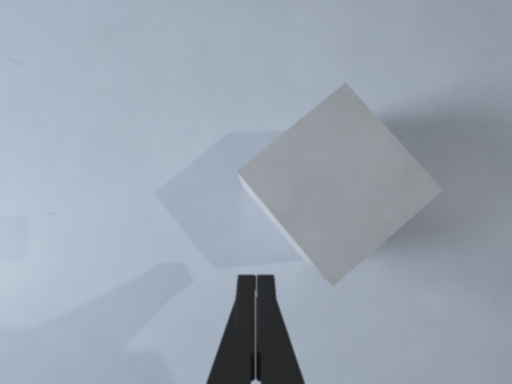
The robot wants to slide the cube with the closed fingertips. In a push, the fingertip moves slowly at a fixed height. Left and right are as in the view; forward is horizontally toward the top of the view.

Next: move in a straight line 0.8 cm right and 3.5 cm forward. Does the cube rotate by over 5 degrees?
Yes

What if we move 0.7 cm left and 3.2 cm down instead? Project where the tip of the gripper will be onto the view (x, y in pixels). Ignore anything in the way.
(242, 269)

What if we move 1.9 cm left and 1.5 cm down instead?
(212, 277)
